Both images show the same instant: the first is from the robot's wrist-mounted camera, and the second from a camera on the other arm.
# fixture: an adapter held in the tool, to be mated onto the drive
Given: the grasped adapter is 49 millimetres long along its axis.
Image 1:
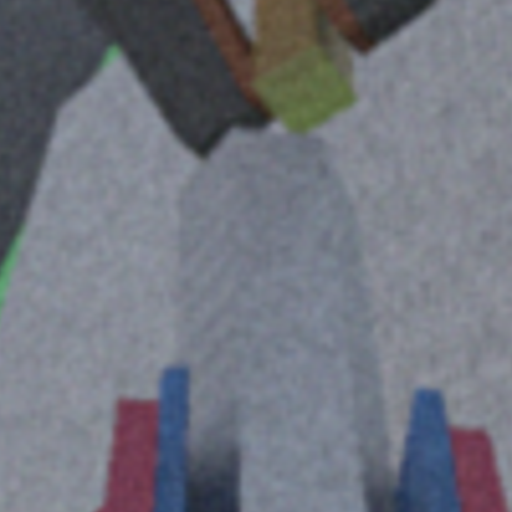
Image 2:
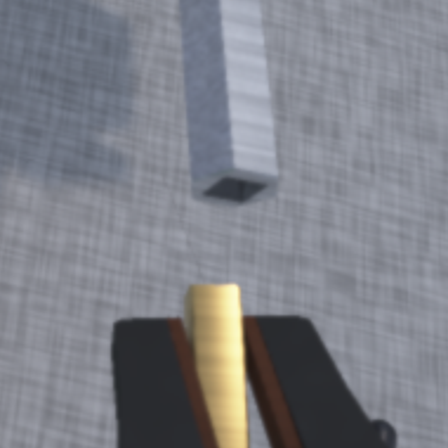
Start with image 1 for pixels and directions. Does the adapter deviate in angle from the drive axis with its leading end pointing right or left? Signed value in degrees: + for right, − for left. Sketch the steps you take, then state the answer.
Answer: Leading end at (268, 199)
30 mm back along its center line: (281, 435)
If it were straight, that would be at (274, 441)
The difference has a component of 7.9 px right
At about 16.59 px/mm, that's 7.9 / 16.59 = 0.5 mm
Its back end leans asin(0.5 / 30) = 1° that way, so its leading end points left
Answer: -1

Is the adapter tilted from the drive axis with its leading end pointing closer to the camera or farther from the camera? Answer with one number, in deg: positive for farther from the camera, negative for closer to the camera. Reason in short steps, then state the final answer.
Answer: Leading end at (268, 199)
30 mm back along its center line: (281, 435)
If it were straight, that would be at (274, 441)
The difference has a component of 6.0 px closer to the camera
At about 13.28 px/mm, that's 6.0 / 13.28 = 0.5 mm
Its back end leans asin(0.5 / 30) = 1° that way, so its leading end points farther from the camera
Answer: 1

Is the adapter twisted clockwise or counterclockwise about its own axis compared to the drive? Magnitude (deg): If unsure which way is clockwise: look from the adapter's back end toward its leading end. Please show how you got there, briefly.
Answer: Across its leading end, its midline runs from (205, 159) to (329, 237)
Matched to the drive, that would run from (224, 142) to (310, 253)
So it's rolled about 20° counterclockwise
Answer: 20° counterclockwise

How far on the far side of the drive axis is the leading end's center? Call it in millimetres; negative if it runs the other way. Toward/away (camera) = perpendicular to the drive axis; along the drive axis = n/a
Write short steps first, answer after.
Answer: Image 1: leading end at (268, 199), drive at (306, 92)
Image 2: leading end at (234, 189), drive at (211, 293)
Let g be the gap along the axis, d the offset away from image 1's camera, and s the offset to the right in image 1
s ≈ -3.4 mm
In image 1 it looks 7.7 mm out along the axis: 0.44 g + 0.9 d + 0.02 s = 7.7
In image 2 it looks 13.4 mm out along the axis: 0.94 g - 0.31 d - 0.12 s = 13.4
Solving: g = 14.4 mm, d = 1.6 mm
Answer: 1.6
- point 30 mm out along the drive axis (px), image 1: (320, 289)
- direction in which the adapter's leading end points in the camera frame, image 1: [0.03, -0.50, 0.87]
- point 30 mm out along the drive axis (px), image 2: (200, 86)
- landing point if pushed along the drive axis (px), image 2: (241, 294)
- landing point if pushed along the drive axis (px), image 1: (265, 113)
